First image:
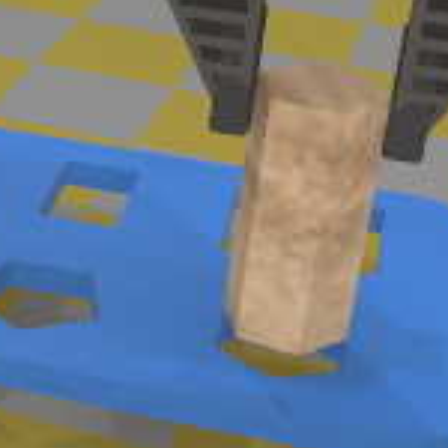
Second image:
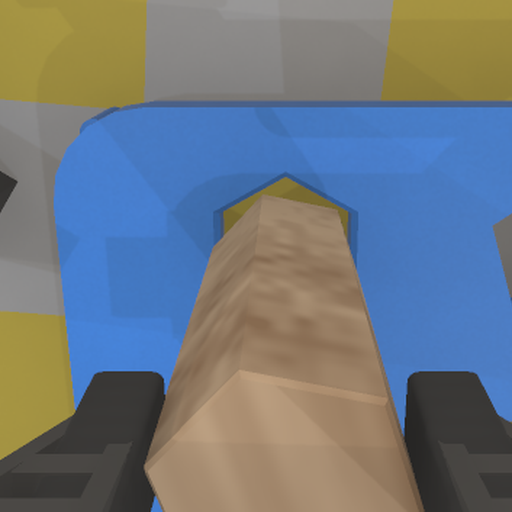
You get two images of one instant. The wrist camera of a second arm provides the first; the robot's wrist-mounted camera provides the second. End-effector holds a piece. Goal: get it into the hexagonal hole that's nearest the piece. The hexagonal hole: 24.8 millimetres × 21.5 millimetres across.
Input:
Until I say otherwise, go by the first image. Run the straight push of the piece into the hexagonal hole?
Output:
Not yet. Turn the piece 17.8° clockwise, as seen from its tail end. Then push it straight in.
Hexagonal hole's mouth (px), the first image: (281, 339)
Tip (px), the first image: (284, 322)
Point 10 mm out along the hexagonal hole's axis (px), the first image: (289, 293)
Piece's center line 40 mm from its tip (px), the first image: (316, 126)
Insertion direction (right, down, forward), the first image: [-0.04, 0.89, 0.46]
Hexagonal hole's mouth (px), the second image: (285, 251)
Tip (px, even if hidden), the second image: (286, 261)
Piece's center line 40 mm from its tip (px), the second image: (286, 433)
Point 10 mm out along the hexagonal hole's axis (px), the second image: (285, 277)
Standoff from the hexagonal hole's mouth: 3.8 mm
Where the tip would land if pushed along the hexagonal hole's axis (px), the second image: (286, 251)
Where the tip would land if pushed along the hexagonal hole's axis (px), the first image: (281, 339)
